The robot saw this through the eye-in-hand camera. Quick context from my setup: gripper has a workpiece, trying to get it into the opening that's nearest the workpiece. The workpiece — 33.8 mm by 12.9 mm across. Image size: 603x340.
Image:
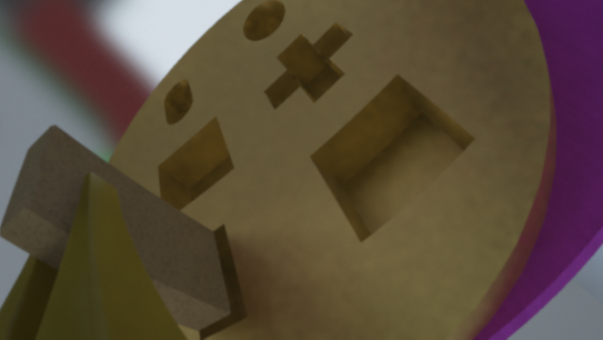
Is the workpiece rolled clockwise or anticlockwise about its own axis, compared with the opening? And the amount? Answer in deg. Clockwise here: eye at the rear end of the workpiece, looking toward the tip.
0 degrees
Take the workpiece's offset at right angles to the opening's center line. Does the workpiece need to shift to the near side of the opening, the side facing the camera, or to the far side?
near
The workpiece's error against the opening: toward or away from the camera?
Away
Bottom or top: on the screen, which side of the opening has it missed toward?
bottom
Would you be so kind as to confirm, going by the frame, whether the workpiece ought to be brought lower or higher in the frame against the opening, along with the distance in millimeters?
Higher, 0.9 mm
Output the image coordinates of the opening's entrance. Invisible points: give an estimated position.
(213, 279)
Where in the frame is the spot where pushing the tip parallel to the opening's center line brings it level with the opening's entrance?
(210, 281)
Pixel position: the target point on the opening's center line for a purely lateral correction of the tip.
(210, 278)
